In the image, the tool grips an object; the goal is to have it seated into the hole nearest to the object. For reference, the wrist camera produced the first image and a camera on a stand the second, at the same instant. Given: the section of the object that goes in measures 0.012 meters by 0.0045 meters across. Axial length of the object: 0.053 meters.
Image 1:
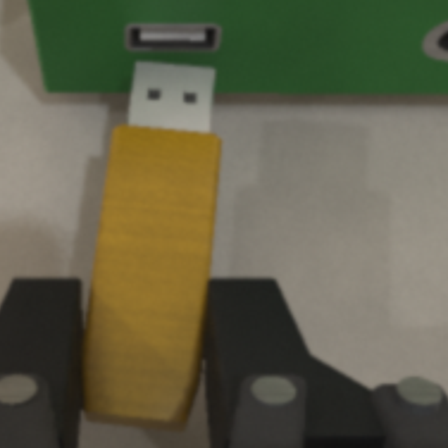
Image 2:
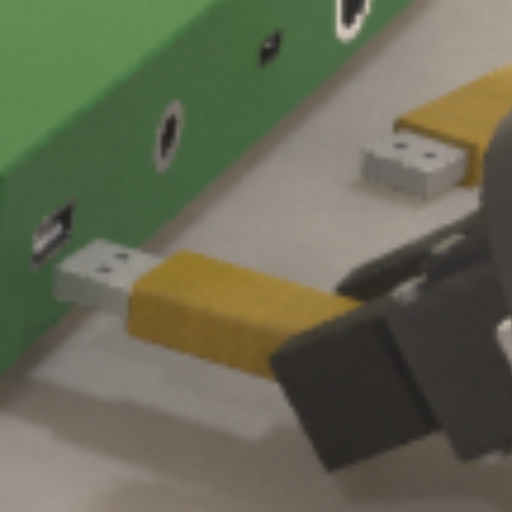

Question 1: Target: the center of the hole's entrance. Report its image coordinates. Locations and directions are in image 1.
(172, 37)

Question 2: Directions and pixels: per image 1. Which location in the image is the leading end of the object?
(175, 72)

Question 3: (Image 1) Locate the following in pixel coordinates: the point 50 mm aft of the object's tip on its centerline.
(137, 396)

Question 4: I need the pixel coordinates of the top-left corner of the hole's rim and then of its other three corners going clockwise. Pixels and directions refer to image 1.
(129, 26), (216, 27), (214, 48), (129, 48)

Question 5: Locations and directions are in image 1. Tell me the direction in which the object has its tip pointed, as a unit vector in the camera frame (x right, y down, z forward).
[0.11, -0.93, 0.36]

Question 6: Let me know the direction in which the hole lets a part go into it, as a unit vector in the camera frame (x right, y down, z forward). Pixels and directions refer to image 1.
[0.00, -0.93, 0.36]

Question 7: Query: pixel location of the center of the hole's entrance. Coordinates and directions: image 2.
(53, 234)

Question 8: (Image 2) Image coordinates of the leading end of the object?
(74, 267)

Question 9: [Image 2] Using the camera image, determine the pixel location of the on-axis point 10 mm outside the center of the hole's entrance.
(122, 252)

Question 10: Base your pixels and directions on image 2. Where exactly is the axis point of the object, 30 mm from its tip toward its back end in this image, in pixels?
(276, 329)

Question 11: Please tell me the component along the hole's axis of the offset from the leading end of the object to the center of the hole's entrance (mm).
3 mm

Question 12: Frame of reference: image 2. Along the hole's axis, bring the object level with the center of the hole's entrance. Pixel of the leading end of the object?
(51, 261)

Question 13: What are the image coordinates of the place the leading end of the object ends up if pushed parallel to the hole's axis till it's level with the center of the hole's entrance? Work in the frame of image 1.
(174, 54)

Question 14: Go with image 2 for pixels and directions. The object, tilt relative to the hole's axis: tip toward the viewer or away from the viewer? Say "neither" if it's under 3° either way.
Away

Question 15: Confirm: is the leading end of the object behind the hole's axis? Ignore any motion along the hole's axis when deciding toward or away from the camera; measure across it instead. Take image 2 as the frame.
Yes

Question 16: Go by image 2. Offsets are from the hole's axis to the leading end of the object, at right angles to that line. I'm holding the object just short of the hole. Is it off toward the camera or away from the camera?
It's off away from the camera.
